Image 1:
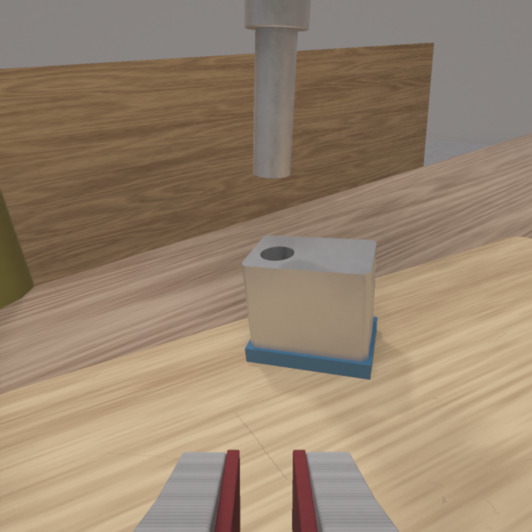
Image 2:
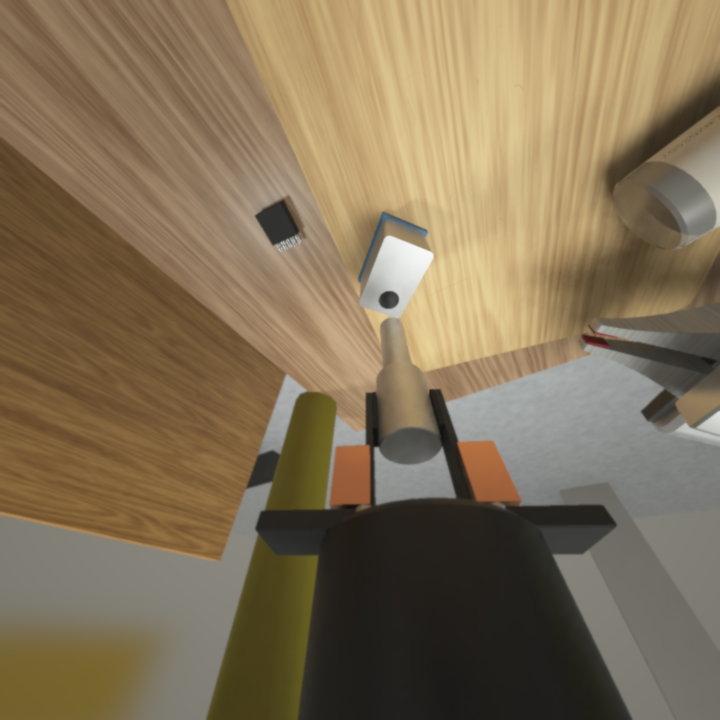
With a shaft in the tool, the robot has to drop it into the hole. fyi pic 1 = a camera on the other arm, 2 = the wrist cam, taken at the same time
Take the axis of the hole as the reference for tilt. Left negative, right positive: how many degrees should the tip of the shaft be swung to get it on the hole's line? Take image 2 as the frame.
1.9°

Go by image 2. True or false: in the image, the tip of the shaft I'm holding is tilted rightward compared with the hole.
False

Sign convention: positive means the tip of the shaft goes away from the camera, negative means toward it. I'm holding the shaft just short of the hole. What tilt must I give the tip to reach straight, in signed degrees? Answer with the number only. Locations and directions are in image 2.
-5.9
